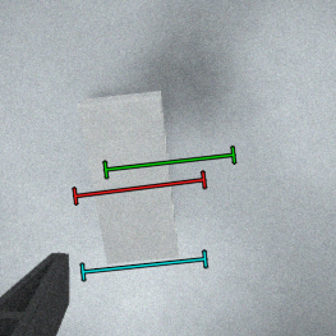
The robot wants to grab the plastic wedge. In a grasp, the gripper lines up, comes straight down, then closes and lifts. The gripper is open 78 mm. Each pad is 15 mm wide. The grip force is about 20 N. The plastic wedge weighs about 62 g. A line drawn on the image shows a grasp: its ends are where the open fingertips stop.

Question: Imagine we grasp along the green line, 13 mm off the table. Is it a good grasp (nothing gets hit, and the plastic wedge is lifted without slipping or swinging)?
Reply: No.
